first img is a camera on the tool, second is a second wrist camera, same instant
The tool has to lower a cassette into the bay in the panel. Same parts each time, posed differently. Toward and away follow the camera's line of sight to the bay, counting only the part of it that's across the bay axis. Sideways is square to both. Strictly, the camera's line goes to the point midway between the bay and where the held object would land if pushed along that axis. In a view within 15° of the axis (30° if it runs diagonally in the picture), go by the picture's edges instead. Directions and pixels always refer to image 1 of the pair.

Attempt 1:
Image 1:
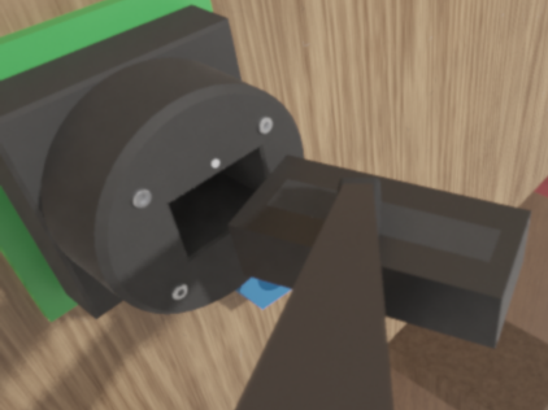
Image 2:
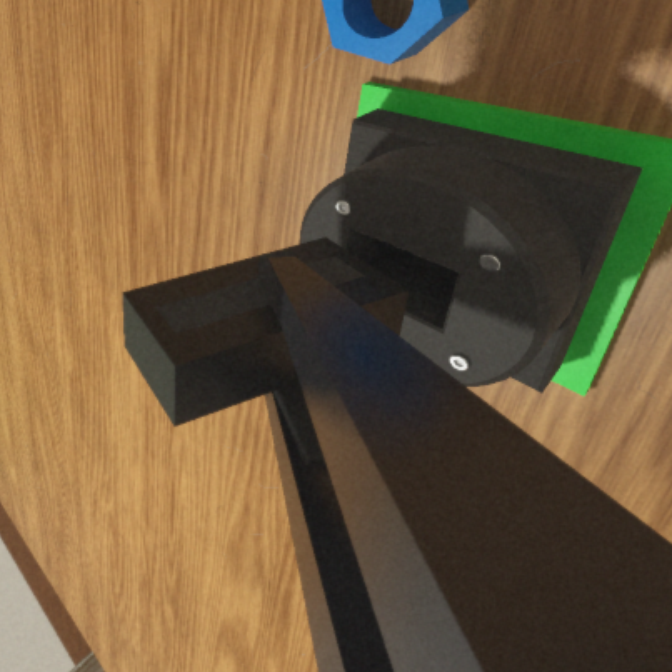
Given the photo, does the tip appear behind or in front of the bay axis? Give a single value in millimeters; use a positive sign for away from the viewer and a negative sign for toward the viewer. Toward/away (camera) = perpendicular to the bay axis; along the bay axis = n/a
+1.7

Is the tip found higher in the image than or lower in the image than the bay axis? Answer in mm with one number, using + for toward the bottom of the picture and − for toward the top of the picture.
-2.6

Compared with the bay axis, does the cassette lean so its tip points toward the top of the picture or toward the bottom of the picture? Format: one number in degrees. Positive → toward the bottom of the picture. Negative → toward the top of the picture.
+14

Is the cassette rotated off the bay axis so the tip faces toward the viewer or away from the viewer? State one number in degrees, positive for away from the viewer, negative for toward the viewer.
-9

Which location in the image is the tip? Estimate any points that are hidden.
(265, 213)

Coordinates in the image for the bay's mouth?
(225, 202)

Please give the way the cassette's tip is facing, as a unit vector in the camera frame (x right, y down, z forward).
[-0.94, -0.23, 0.25]

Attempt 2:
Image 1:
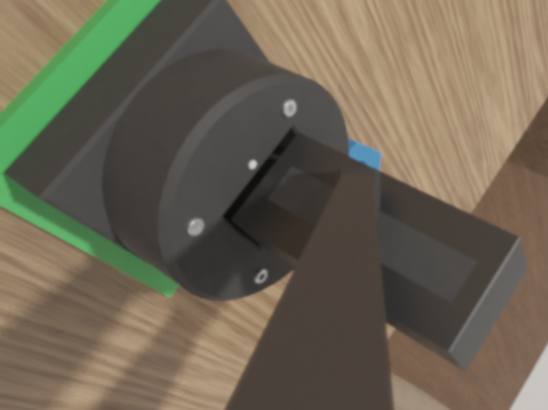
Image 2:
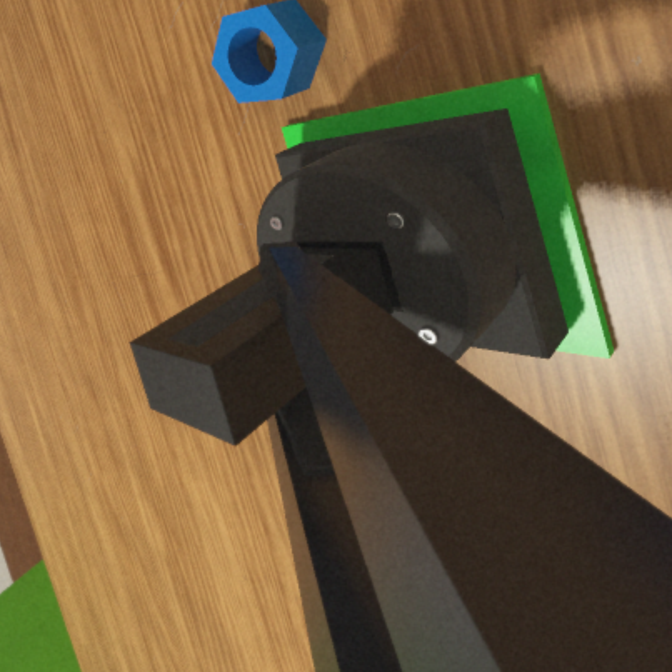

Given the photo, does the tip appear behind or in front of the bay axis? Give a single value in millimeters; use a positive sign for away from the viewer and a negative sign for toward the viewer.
-0.1

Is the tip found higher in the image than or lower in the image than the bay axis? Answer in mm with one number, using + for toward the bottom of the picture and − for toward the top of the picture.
-0.2

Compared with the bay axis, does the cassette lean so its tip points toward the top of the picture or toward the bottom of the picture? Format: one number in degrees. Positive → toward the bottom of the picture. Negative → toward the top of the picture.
0

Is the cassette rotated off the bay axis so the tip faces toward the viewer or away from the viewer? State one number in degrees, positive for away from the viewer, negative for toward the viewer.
0

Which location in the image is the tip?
(281, 191)

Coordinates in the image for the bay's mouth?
(275, 189)

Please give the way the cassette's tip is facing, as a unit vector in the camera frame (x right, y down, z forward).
[-0.80, -0.41, 0.44]

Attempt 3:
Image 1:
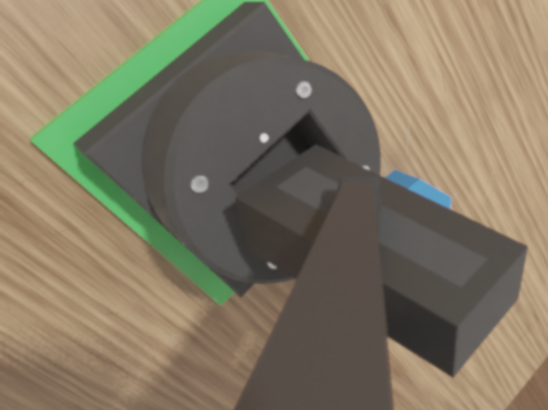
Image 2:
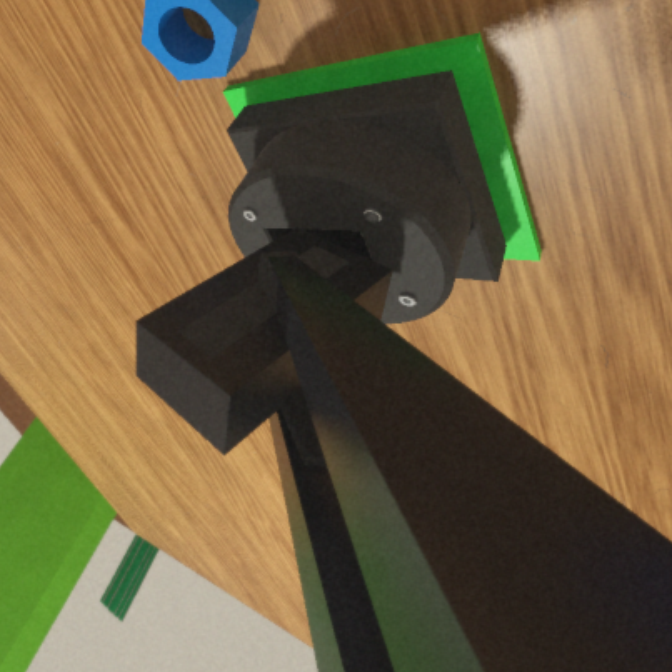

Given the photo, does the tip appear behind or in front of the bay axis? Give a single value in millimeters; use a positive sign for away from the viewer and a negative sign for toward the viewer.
-2.7

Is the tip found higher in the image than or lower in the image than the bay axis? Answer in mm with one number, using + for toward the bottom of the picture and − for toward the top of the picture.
+6.8

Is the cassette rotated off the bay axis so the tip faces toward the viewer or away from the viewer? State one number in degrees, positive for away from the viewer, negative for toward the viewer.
-23

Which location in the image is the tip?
(282, 196)

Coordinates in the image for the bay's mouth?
(291, 172)

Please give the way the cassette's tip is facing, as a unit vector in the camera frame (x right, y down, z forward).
[-0.80, -0.41, 0.44]
